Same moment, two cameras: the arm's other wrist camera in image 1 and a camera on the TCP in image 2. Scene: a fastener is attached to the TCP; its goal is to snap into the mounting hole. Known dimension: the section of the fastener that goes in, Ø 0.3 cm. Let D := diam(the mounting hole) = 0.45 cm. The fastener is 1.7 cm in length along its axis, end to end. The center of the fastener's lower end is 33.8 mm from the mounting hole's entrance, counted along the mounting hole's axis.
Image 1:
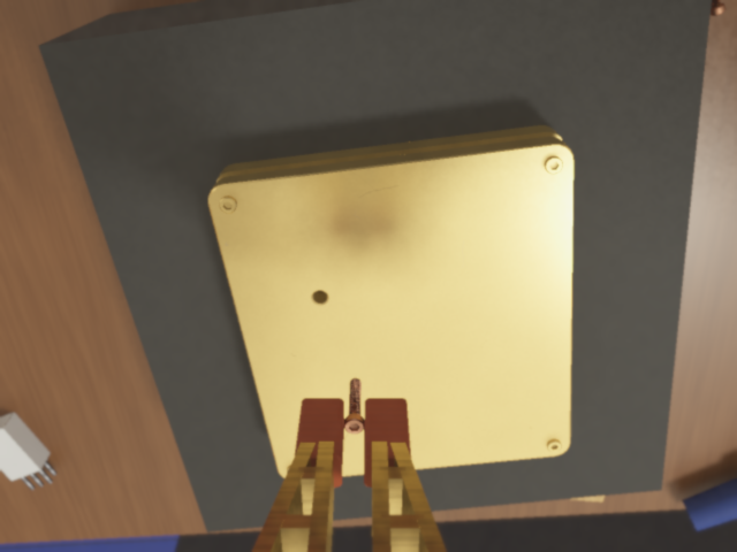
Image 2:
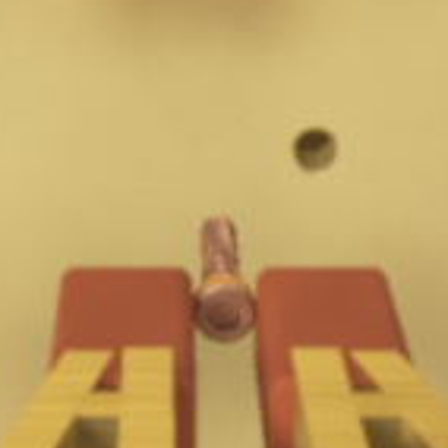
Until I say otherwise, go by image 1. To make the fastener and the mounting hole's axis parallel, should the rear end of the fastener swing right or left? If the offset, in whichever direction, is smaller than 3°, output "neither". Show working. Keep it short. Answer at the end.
Tip at (355, 382)
10 mm back along its center line: (354, 408)
If it were straight, that would be at (354, 408)
The difference has a component of 0.0 px left
At about 4.21 px/mm, that's 0.0 / 4.21 = 0.0 mm
Its rear end leans asin(0.0 / 10) = 0° that way
So: neither
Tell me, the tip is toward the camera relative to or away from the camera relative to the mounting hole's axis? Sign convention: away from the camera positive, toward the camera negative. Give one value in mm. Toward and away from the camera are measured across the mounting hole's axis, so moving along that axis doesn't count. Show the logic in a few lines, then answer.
Image 1: tip at (355, 382), mounting hole at (320, 297)
Image 2: tip at (217, 231), mounting hole at (315, 151)
Let g be the gap along the axis, d the offset away from image 1's camera, and s the offset to the right in image 1
s ≈ 11.2 mm
In image 1 it looks 20.0 mm out along the axis: 0.51 g + 0.86 d - 0.05 s = 20.0
In image 2 it looks 4.4 mm out along the axis: 0.33 g - 0.89 d - 0.31 s = 4.4
Solving: g = 34.0 mm, d = 3.8 mm
So: 3.8
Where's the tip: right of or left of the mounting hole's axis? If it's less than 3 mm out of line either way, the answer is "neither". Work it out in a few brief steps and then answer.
Tip at (355, 382), mounting hole at (320, 297)
Gap along the axis ≈ 33.8 mm
Pushed straight in, it lands at (357, 311)
Its miss has a component of 38.3 px right
Scale that way ≈ 3.43 px/mm
Offset = 38.3 / 3.43 = 11.2 mm
So: right
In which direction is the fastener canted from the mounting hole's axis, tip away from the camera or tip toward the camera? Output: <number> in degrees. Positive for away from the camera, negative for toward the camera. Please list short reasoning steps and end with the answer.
If it were straight, the fastener would be seen about 37° from end-on
It's seen about 38° from end-on
Its rear end leans 38 - 37 = 1° away from the camera, so its tip points toward the camera
So: -1
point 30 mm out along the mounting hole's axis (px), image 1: (312, 358)
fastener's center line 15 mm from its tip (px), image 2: (224, 305)
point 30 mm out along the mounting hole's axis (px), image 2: (344, 267)
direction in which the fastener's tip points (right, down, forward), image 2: [0.00, -0.19, 0.98]
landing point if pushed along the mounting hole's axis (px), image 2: (207, 106)
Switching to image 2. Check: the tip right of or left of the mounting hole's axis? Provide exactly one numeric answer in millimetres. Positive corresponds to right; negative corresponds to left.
-9.8
